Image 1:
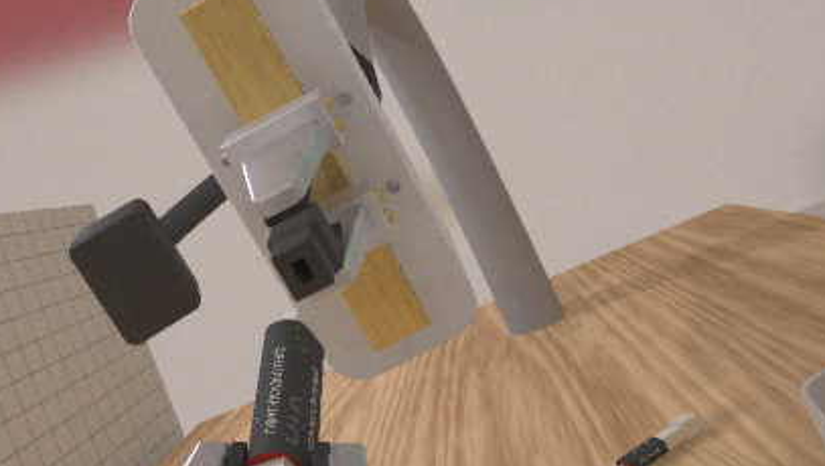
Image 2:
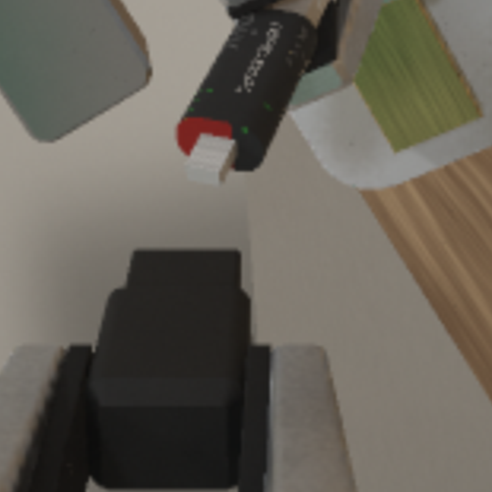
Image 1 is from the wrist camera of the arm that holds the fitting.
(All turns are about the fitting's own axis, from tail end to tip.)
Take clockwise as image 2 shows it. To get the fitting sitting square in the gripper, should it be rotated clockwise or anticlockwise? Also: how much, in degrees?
28° anticlockwise

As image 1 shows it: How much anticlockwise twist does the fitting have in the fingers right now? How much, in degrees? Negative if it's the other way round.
28

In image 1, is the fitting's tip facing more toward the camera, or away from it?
Away

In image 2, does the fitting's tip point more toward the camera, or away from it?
Toward
